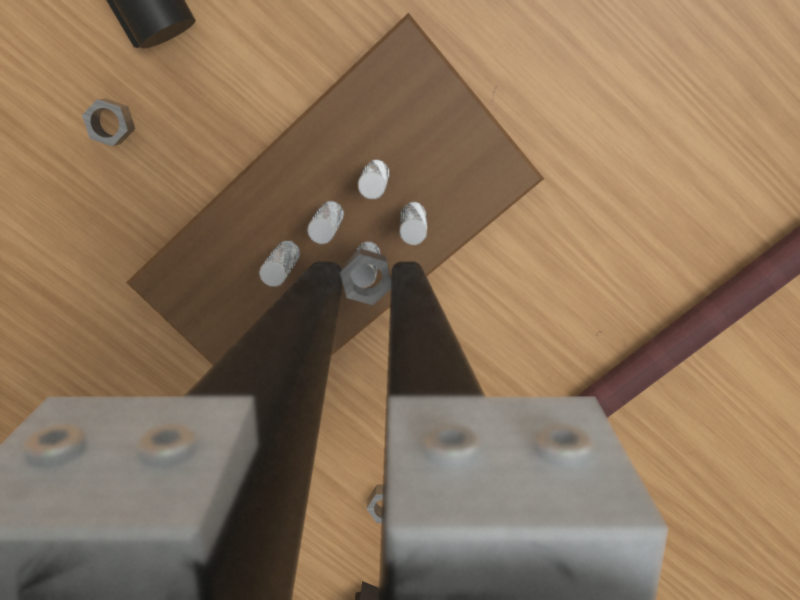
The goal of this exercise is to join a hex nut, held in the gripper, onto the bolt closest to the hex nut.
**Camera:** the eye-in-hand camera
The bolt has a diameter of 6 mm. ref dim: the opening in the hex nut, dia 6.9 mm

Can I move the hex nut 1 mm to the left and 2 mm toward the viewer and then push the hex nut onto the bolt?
No. That move goes the wrong way. Swing the hex nut's back end 3° to the left, pivoting on its leading end. Shift the hex nut 1 mm to the left and 2 mm away from the viewer. Then push it straight on.

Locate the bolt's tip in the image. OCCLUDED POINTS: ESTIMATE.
(362, 275)

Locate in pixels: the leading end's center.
(366, 272)

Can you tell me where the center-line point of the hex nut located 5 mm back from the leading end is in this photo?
(366, 279)

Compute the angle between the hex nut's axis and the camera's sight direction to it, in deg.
17

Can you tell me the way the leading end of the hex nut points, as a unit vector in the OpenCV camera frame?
[-0.03, -0.32, 0.95]

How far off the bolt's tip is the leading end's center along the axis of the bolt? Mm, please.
5 mm

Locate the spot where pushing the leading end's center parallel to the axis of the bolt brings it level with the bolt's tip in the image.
(368, 266)
